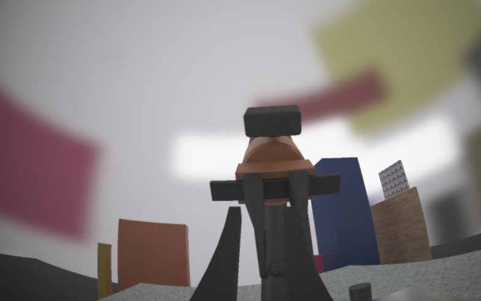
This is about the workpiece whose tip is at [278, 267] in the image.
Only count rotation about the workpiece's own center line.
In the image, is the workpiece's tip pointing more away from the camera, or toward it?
Toward
